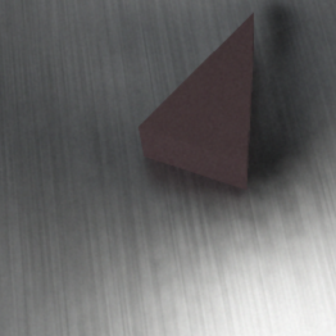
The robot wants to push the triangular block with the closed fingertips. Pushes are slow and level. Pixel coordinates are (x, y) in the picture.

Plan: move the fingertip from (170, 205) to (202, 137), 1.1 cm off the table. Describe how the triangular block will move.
It slides along with almost no turn.
